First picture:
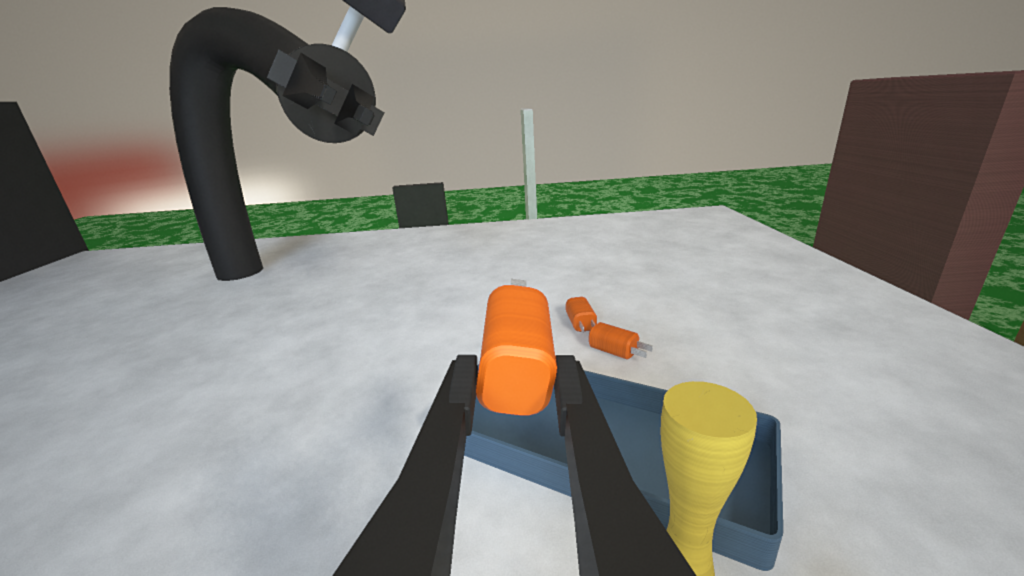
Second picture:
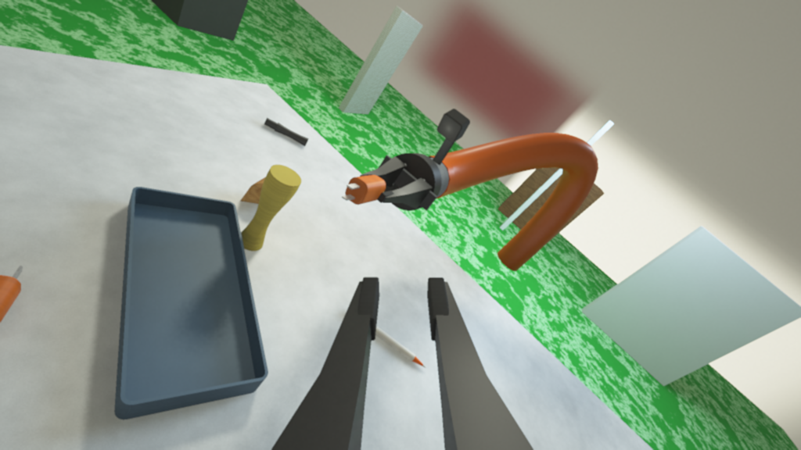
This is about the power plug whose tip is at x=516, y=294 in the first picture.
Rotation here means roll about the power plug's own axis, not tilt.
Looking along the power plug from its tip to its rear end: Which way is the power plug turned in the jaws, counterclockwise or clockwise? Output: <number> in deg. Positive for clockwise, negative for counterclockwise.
-8
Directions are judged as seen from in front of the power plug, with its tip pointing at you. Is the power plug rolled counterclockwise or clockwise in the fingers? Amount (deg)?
8° counterclockwise
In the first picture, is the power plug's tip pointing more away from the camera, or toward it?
away
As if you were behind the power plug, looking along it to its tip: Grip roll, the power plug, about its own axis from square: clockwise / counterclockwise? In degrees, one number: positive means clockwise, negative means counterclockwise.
8
